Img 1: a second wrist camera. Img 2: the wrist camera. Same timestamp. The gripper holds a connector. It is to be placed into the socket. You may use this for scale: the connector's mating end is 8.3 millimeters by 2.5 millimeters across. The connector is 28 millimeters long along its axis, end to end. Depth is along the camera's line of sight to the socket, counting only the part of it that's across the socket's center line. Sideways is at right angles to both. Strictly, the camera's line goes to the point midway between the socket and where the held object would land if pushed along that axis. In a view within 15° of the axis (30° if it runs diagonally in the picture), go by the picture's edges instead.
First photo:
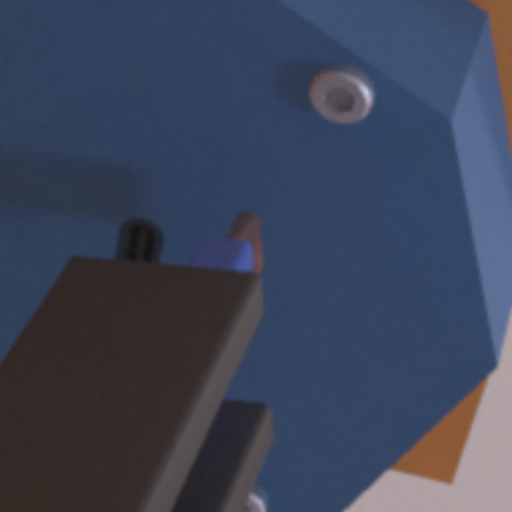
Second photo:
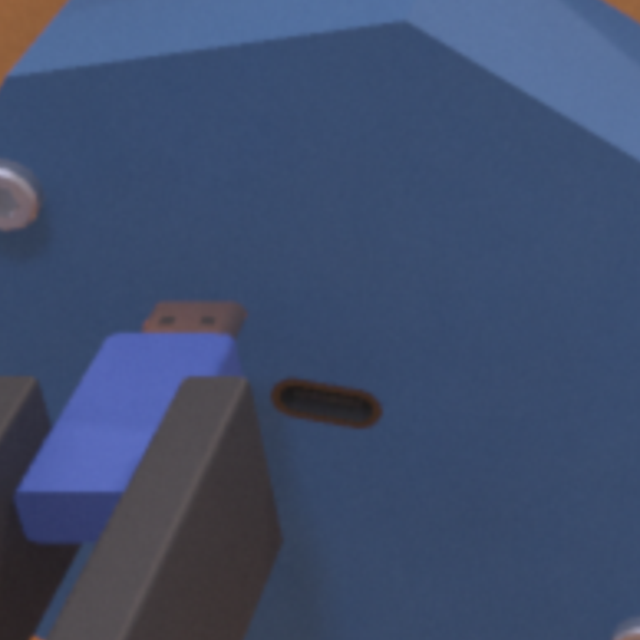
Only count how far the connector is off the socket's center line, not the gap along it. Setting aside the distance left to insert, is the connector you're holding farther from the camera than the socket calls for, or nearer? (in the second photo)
Nearer
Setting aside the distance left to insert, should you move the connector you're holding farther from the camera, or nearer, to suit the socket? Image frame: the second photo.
Farther
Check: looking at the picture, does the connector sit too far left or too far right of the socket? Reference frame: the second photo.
Too far left
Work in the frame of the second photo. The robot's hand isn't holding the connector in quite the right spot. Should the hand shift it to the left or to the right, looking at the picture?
It should shift it to the right.
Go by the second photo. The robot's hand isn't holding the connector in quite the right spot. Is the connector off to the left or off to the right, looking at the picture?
It's off to the left.
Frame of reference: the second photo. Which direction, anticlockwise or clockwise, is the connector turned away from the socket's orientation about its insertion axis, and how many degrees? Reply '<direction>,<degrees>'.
anticlockwise,13
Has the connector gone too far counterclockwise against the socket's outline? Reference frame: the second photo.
Yes
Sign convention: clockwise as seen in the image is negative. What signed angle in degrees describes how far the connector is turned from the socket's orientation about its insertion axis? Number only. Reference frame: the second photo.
13
